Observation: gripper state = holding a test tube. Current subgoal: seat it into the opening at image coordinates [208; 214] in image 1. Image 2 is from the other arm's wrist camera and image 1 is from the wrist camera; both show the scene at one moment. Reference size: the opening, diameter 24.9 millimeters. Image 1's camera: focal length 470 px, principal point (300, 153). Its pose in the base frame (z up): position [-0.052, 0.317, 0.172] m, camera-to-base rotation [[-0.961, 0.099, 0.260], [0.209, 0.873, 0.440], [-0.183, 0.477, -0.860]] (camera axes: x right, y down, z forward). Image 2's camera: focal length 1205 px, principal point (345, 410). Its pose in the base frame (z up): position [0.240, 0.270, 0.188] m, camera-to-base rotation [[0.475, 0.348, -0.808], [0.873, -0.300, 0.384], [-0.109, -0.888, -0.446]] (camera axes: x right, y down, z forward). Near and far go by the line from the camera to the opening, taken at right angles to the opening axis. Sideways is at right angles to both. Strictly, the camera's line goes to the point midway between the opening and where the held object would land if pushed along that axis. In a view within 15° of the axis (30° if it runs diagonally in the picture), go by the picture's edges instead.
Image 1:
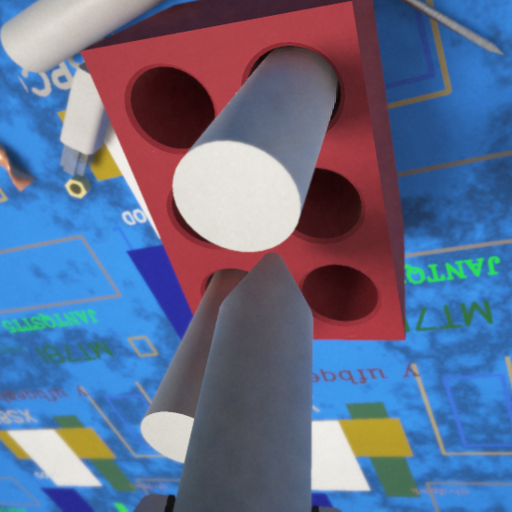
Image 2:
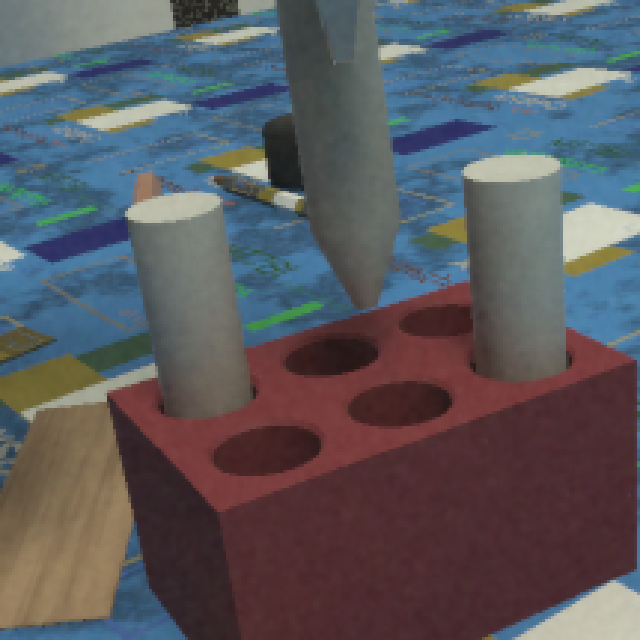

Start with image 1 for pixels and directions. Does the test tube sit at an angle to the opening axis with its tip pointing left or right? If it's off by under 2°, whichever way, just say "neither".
Left

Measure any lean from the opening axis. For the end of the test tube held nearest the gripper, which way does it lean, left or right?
right

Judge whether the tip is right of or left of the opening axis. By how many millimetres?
Right, 22.6 mm

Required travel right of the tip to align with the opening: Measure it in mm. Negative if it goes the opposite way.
-22.6

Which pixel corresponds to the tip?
(272, 260)

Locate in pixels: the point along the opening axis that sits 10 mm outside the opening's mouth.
(196, 235)

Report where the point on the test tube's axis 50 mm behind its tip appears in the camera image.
(250, 449)

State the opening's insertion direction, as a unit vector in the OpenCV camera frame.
[0.18, -0.48, 0.86]

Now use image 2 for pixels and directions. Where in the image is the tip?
(366, 305)

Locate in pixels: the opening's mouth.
(399, 399)

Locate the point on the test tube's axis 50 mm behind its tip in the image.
(338, 101)

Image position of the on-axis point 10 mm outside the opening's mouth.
(395, 361)

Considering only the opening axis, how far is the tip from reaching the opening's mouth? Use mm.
15.3 mm

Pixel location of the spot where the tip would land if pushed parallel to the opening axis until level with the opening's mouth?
(372, 361)

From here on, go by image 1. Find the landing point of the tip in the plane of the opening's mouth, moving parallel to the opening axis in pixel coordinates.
(284, 226)

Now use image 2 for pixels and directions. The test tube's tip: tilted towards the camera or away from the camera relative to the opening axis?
Towards

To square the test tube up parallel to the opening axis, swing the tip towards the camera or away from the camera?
Away
